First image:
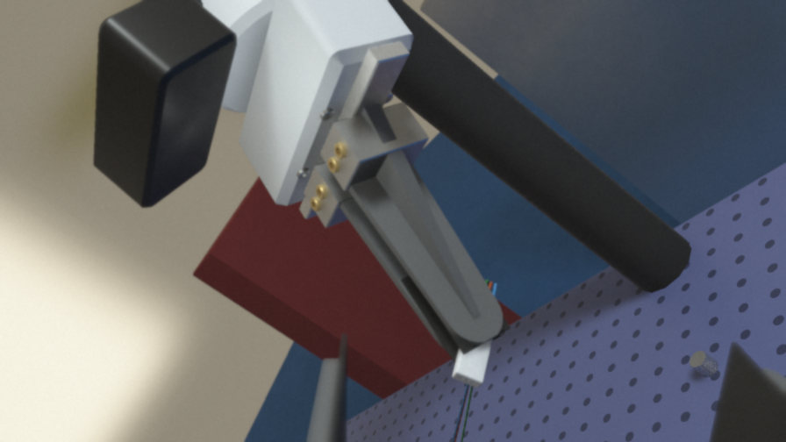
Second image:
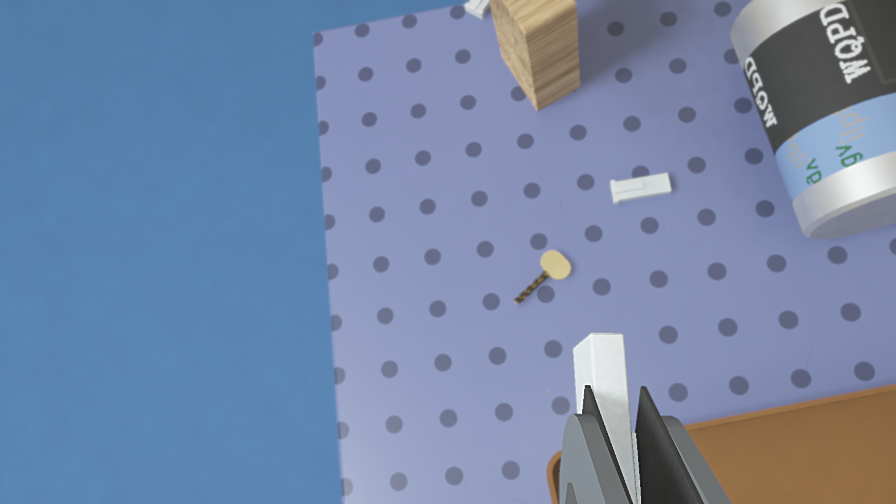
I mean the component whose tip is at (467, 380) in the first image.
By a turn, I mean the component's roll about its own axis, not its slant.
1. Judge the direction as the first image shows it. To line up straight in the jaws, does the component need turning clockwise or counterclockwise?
Clockwise
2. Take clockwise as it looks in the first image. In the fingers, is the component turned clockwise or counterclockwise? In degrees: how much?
4 degrees counterclockwise
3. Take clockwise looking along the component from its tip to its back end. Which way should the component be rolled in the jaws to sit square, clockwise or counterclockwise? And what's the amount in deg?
4 degrees clockwise
